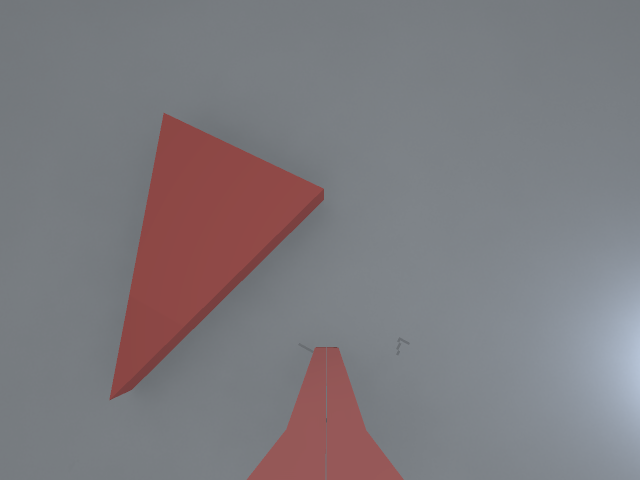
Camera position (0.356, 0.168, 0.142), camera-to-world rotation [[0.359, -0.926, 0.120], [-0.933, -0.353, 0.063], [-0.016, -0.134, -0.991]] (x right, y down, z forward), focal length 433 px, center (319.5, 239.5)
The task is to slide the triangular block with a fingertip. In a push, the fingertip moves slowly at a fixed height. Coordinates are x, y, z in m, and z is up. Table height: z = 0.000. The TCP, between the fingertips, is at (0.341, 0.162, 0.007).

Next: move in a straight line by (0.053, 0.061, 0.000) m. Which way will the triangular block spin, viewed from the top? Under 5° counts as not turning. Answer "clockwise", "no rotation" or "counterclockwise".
counterclockwise
